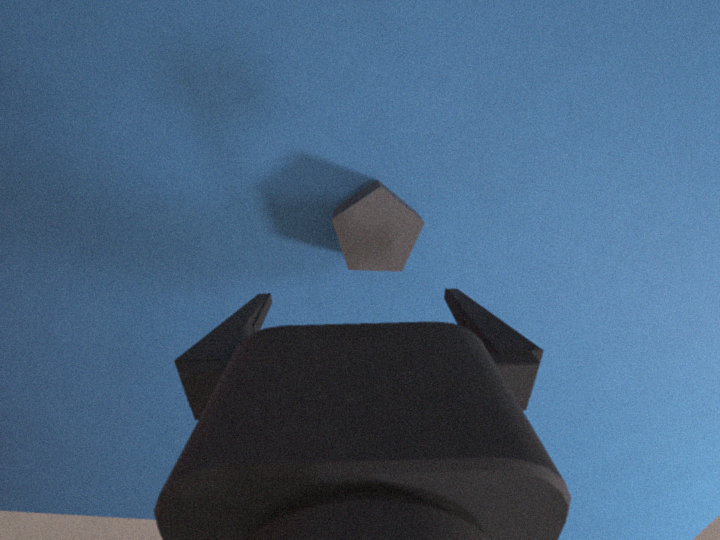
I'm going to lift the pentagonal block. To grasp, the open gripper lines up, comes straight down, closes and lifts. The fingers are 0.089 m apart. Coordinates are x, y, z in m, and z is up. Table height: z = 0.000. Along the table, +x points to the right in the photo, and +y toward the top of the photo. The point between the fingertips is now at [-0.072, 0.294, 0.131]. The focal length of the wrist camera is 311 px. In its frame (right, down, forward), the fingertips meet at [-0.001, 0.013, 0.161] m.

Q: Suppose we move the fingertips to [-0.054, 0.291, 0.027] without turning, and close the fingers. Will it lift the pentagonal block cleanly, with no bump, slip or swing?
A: Yes

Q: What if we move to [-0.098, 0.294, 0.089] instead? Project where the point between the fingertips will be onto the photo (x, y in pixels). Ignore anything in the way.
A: [316, 263]

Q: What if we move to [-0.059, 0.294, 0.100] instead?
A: [379, 269]

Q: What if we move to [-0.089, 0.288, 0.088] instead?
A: [332, 270]

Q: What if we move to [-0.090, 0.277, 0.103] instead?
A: [329, 296]
